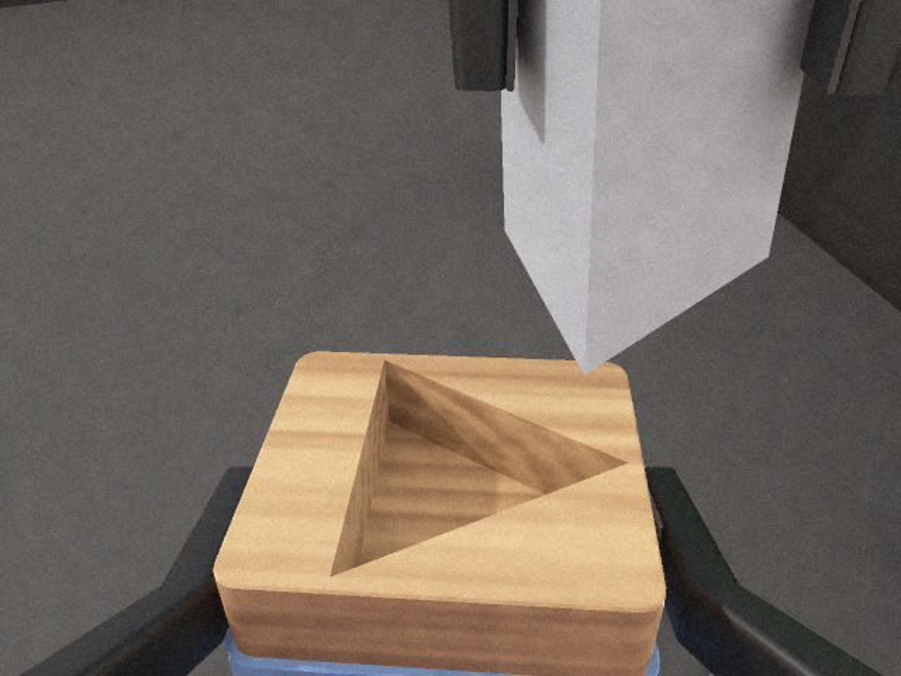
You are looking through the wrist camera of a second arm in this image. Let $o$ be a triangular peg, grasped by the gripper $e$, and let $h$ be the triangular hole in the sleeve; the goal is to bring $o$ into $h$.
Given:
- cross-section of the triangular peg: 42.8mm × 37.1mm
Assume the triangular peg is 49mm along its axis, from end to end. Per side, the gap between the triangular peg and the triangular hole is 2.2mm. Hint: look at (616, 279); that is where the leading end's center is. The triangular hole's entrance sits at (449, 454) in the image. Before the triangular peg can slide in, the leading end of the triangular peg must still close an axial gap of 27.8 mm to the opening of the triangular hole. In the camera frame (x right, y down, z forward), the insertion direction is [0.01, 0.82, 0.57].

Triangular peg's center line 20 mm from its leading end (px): (625, 153)
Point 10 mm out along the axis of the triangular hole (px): (448, 408)
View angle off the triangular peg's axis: 59.8 deg
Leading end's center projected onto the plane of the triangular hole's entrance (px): (598, 417)
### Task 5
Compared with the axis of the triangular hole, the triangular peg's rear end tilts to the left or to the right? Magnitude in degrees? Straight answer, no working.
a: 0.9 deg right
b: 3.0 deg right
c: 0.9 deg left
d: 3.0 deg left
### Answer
d
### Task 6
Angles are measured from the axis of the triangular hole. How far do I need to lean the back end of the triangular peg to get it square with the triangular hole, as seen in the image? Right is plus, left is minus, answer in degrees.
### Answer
3.0°
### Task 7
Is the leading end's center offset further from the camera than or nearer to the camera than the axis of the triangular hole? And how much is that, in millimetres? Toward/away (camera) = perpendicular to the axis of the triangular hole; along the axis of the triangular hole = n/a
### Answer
12 mm further
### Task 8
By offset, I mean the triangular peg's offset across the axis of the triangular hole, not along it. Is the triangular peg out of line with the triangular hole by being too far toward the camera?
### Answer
No
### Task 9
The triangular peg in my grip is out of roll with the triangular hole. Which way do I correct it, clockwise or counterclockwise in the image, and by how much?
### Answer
Clockwise, by 14.9°.
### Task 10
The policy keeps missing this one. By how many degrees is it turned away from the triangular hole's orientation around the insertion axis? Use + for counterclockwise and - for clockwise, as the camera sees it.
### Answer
14.9°
